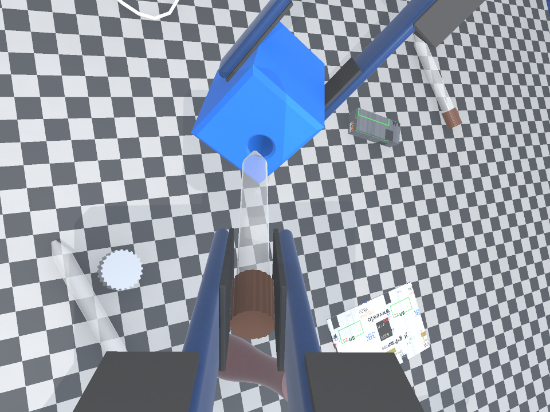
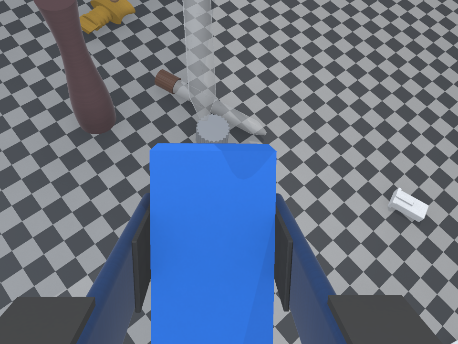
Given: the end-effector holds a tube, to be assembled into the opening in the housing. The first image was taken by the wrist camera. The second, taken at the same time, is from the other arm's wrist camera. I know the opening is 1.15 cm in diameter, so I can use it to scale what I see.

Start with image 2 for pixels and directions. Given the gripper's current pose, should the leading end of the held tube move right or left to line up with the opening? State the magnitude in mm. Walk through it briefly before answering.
Tip at [204, 120], opening at [197, 143]
Gap along the axis ≈ 8.5 mm
Pushed straight in, it lands at [204, 143]
Its miss has a component of 6.8 px right
Scale that way ≈ 2.63 px/mm
Offset = 6.8 / 2.63 = 2.6 mm
=> 2.6 mm left
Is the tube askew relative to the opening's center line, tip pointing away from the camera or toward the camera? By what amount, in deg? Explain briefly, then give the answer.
Tip at [204, 120]
30 mm back along its center line: [199, 37]
If it were straight, that would be at [204, 39]
The difference has a component of 1.9 px toward the camera
At about 0.73 px/mm, that's 1.9 / 0.73 = 2.6 mm
Its rear end leans asin(2.6 / 30) = 5° that way, so its tip points away from the camera
=> 5° away
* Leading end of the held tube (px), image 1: [255, 153]
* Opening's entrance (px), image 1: [260, 147]
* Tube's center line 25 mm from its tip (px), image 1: [254, 188]
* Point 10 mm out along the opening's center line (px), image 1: [257, 160]
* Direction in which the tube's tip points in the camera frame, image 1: [-0.02, -0.63, 0.78]
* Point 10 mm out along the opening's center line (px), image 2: [197, 116]
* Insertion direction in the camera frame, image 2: [-0.01, 1.00, 0.09]
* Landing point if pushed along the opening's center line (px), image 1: [257, 142]
